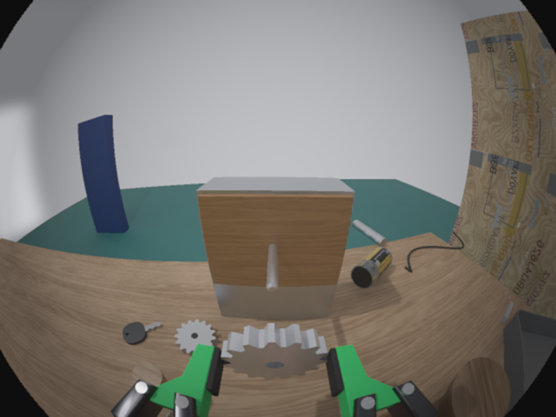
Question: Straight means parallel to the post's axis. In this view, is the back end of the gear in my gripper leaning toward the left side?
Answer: No
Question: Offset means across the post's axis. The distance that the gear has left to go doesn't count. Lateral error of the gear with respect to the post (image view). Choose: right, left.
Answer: Right
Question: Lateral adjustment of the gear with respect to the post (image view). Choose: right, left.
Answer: Left
